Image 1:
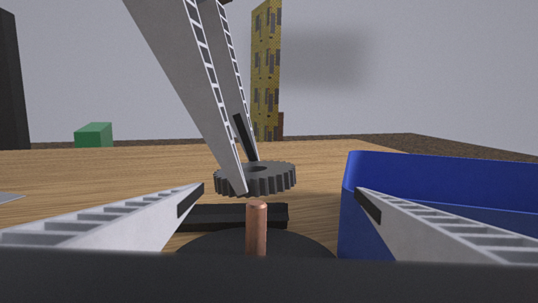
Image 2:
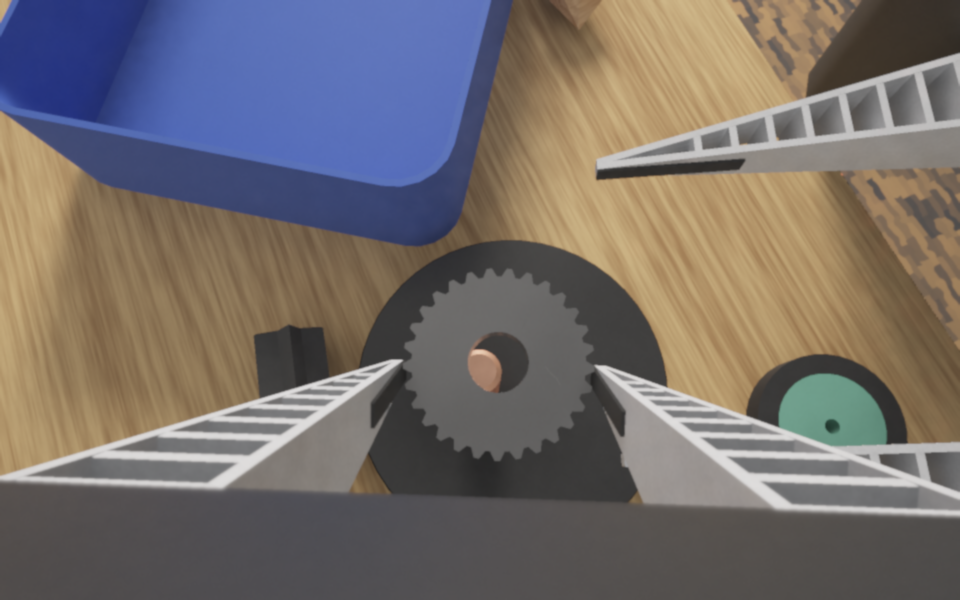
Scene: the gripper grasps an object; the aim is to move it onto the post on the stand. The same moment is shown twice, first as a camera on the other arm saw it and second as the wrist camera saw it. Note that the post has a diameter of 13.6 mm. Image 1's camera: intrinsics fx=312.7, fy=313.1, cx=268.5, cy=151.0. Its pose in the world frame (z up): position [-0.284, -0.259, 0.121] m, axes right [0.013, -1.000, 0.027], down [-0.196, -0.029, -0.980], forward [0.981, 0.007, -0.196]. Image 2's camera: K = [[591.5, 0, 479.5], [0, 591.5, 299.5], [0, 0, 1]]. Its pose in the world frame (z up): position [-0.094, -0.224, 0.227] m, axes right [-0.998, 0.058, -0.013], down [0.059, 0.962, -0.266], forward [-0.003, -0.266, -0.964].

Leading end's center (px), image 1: [255, 184]
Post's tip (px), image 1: [256, 202]
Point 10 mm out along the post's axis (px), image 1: [256, 187]
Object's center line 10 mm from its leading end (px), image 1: [254, 169]
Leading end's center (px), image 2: [498, 364]
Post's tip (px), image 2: [479, 371]
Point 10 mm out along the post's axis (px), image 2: [478, 365]
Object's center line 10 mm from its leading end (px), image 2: [498, 362]
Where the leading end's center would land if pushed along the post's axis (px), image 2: [497, 371]
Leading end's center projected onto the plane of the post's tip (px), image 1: [255, 205]
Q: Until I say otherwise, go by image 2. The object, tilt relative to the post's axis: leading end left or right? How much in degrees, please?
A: Right, 1°
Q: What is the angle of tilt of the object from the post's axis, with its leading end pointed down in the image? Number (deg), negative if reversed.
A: -7
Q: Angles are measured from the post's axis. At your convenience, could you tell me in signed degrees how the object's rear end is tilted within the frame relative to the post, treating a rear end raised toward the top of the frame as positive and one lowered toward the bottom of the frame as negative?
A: -7°
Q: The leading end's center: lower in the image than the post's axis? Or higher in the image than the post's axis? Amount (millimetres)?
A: Lower, 0.1 mm
